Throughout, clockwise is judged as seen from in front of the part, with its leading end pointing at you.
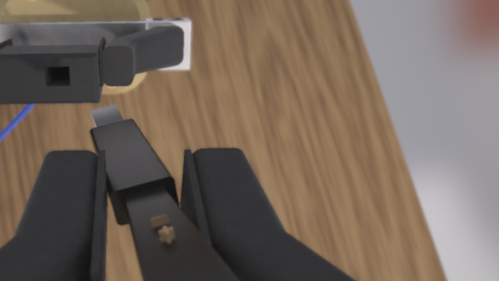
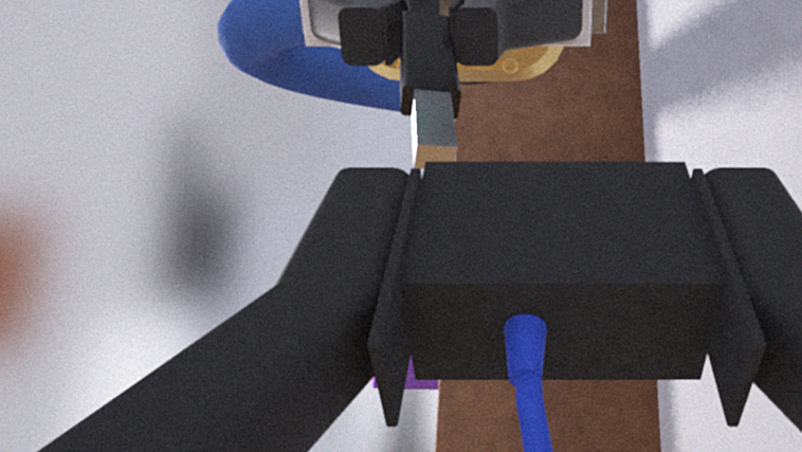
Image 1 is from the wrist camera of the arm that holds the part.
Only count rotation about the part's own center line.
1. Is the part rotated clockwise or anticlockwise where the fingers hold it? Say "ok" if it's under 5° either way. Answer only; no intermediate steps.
clockwise

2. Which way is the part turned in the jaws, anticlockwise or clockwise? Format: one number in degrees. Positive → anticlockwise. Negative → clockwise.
-11.2
